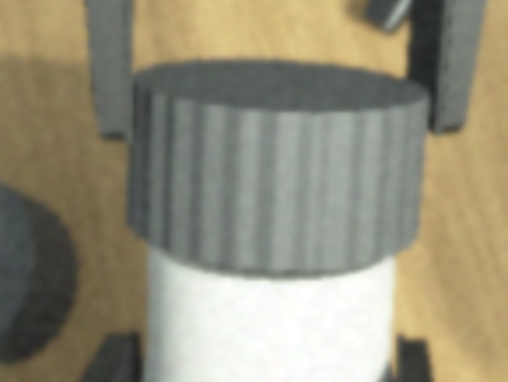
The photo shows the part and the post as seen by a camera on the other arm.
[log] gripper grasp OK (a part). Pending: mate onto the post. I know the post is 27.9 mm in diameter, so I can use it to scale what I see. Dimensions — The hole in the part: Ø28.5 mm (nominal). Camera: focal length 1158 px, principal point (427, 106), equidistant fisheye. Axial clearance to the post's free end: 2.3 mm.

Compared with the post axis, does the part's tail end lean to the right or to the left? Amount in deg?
right, 1 degree

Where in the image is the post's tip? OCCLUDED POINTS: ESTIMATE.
(272, 242)

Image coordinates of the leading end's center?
(272, 222)

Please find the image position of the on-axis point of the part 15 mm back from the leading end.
(279, 91)

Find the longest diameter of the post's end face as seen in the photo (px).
236 px

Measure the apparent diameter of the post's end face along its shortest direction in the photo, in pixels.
70 px

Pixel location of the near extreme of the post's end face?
(270, 281)

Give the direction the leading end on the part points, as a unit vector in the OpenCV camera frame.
[-0.08, 0.98, 0.19]

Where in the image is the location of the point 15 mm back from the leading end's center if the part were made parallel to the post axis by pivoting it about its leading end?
(277, 91)

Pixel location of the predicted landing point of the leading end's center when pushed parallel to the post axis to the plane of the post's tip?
(272, 242)
